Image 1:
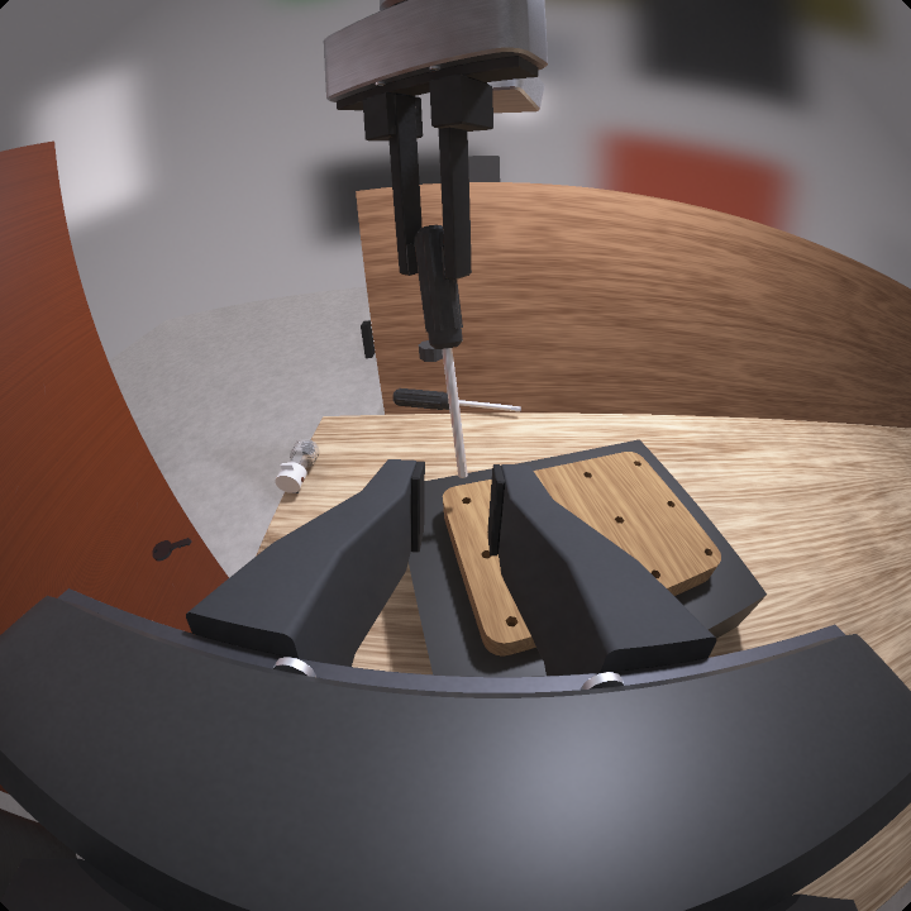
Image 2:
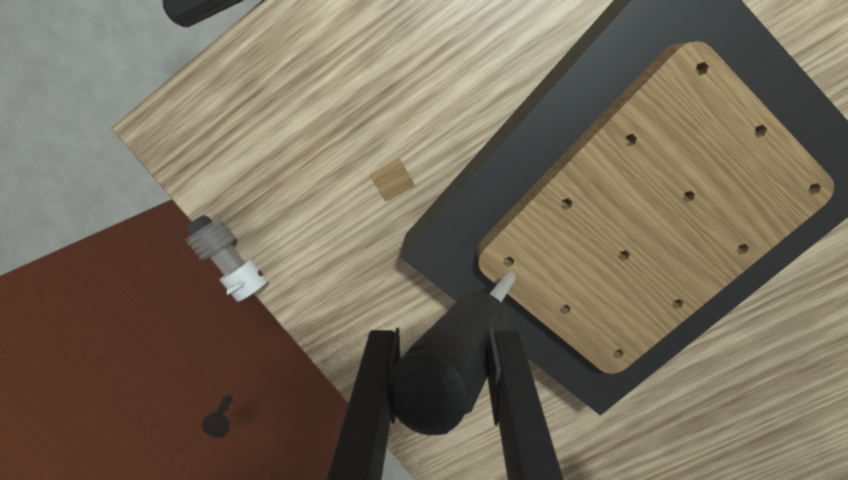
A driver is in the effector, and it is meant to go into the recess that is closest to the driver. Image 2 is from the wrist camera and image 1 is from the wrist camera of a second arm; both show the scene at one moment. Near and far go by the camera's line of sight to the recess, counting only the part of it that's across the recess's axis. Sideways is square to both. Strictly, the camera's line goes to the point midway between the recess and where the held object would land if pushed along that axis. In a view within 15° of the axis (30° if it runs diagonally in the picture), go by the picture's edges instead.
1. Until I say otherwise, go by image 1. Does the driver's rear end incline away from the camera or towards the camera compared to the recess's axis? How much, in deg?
20° away

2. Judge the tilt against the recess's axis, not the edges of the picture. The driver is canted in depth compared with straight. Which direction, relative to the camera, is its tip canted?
Toward the camera

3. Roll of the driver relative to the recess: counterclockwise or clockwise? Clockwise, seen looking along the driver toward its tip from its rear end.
Counterclockwise

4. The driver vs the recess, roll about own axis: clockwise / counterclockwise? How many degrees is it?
23° counterclockwise

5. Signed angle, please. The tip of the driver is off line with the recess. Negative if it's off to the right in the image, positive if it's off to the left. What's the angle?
-5°

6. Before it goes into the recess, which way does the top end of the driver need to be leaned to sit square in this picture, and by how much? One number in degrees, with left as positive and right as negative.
-5°
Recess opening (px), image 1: (466, 500)
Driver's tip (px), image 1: (463, 476)
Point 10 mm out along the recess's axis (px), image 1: (466, 489)
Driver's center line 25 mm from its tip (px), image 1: (458, 436)
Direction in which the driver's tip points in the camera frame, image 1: [0.12, 0.94, 0.32]
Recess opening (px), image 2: (508, 261)
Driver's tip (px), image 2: (510, 277)
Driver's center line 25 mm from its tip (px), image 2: (503, 286)
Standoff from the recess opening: 19.7 mm
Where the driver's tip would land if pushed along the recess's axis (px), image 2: (505, 262)
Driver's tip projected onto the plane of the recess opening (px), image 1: (463, 499)
